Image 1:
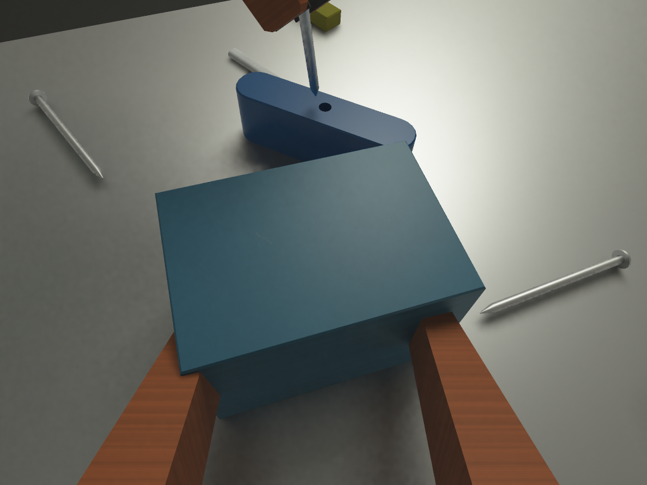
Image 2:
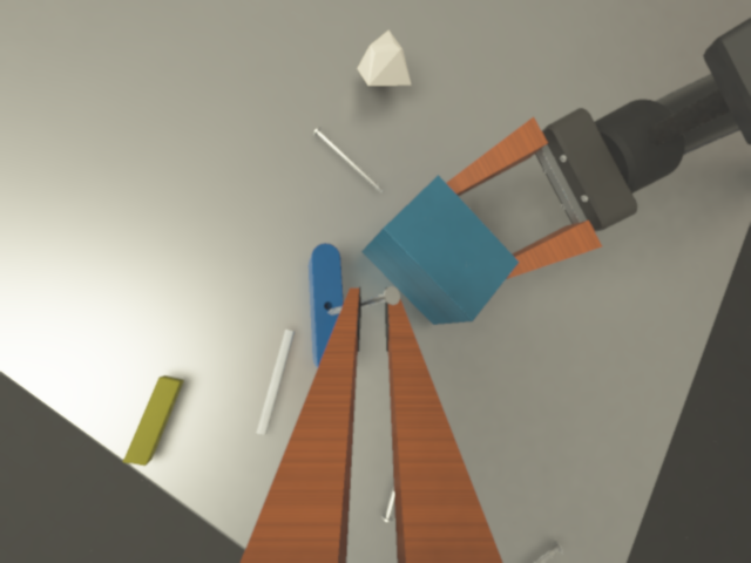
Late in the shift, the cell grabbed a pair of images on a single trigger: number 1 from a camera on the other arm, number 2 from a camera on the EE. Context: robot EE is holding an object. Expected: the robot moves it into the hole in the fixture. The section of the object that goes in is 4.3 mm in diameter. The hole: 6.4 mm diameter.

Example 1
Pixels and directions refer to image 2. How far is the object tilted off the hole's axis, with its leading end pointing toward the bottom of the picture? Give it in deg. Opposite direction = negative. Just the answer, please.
3
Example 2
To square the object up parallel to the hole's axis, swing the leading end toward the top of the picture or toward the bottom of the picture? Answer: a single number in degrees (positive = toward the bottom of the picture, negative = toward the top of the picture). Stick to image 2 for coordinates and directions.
-3
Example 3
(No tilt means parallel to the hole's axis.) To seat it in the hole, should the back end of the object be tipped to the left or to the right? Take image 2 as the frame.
left
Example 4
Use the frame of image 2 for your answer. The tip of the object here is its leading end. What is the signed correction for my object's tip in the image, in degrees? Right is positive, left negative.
16°
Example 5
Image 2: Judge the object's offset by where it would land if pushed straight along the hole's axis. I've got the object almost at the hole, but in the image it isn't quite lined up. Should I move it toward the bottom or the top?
top
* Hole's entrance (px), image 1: (325, 107)
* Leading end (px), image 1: (315, 95)
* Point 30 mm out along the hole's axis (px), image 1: (327, 53)
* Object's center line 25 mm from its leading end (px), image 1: (310, 62)
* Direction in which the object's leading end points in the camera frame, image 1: [0.07, 0.27, 0.96]
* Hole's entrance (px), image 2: (328, 305)
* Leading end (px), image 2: (328, 313)
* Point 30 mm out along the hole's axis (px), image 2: (334, 301)
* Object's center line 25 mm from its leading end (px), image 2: (344, 308)
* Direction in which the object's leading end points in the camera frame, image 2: [-0.54, 0.20, 0.82]
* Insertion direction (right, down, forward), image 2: [-0.28, 0.17, 0.95]
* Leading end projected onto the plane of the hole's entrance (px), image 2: (327, 313)
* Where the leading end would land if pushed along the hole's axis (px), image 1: (315, 102)
